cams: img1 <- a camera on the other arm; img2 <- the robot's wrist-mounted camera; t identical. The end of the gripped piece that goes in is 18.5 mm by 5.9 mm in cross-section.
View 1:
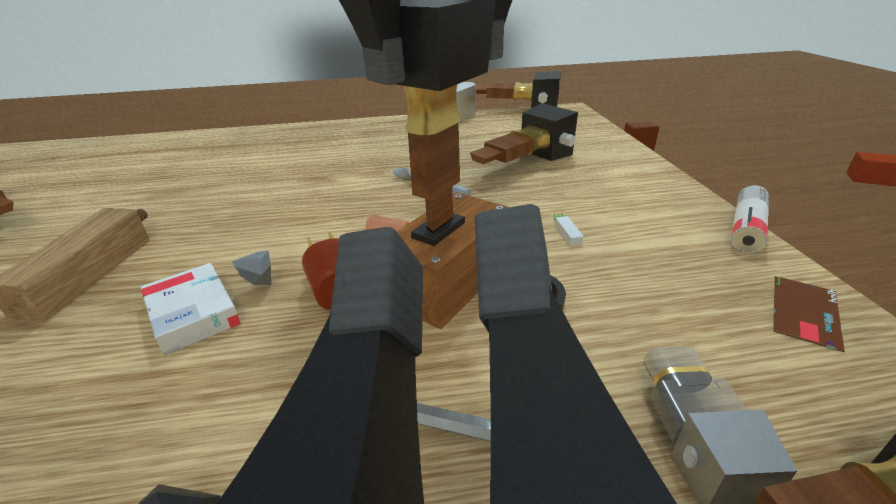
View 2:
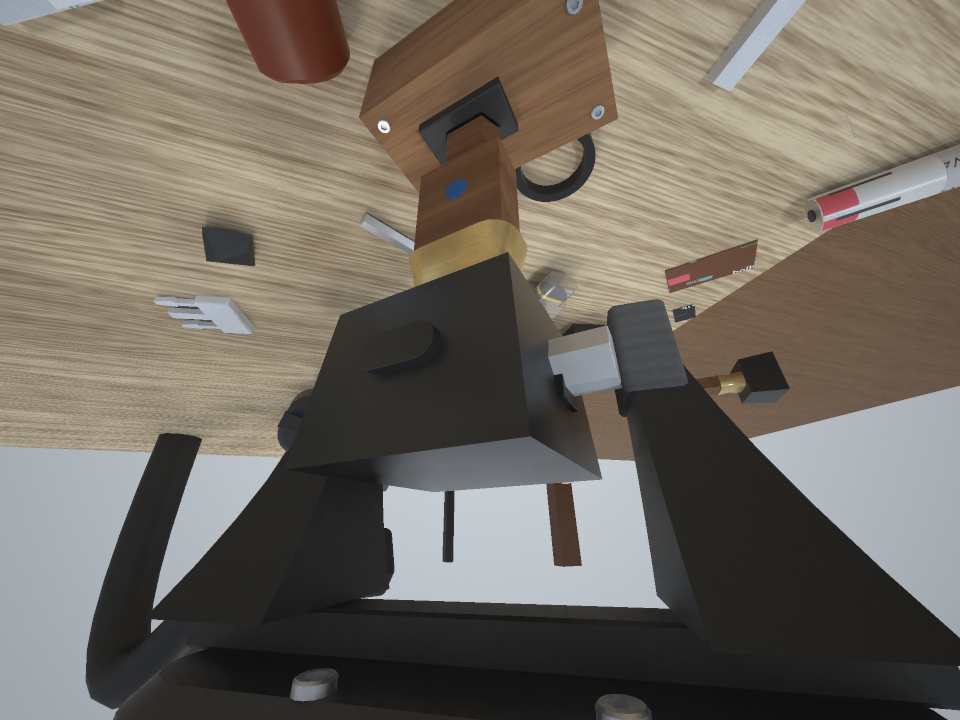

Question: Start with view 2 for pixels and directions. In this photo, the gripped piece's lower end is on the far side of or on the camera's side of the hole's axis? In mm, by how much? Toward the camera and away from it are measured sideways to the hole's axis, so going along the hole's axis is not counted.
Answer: 0 mm
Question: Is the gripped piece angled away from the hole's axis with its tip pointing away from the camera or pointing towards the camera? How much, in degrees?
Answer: 0°
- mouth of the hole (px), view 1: [438, 223]
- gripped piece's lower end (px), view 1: [438, 222]
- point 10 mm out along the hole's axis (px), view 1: [437, 206]
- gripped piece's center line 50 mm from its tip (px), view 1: [433, 129]
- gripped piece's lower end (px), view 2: [469, 133]
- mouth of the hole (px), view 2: [468, 131]
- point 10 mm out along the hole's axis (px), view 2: [468, 151]
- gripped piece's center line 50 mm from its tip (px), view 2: [466, 252]
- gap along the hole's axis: 0 mm
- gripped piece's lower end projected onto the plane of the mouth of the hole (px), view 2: [469, 132]
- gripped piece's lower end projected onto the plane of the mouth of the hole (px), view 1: [438, 223]
